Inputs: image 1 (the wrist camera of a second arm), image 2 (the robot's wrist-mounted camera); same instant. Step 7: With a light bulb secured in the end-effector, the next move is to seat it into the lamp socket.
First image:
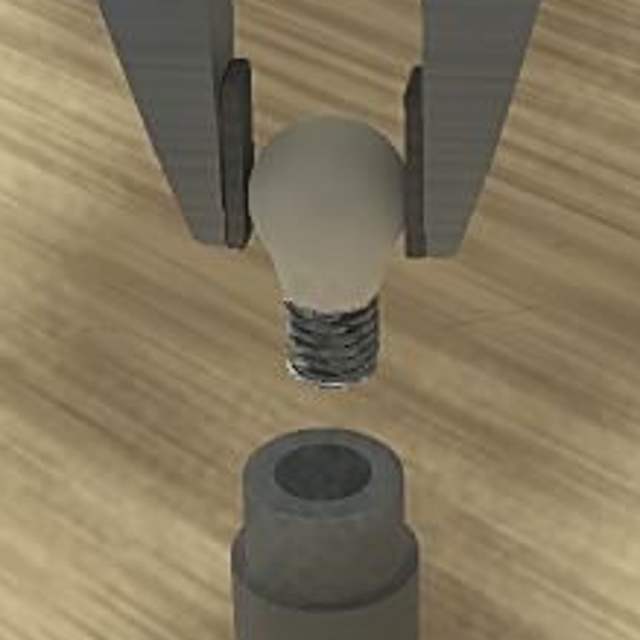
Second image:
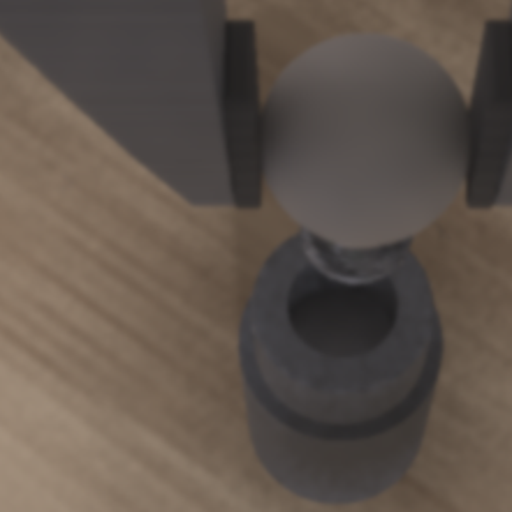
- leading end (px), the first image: (332, 363)
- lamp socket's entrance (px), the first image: (322, 471)
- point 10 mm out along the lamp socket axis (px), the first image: (321, 407)
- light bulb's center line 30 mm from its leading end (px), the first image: (328, 156)
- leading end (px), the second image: (356, 233)
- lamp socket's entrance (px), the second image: (342, 304)
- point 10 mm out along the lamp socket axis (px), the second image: (344, 273)
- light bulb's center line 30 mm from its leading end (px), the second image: (367, 115)
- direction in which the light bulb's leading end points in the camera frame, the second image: [-0.01, 0.37, 0.93]
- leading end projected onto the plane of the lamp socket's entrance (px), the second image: (352, 282)
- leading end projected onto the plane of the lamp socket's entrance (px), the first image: (335, 460)
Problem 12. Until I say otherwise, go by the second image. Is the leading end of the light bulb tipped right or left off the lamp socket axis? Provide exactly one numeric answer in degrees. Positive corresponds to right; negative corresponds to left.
0
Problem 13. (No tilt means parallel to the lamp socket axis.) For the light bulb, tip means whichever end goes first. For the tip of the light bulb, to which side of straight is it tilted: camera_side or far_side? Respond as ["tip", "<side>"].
["tip", "far_side"]
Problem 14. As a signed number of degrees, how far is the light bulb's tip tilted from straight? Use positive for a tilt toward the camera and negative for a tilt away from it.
-2°
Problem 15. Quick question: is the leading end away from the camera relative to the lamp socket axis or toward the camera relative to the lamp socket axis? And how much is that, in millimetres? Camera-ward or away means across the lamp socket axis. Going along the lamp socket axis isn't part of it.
away, 2.7 mm
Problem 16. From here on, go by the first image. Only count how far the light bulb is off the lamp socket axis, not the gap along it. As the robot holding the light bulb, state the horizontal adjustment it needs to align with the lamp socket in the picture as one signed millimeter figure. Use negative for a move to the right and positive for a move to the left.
+1.6 mm
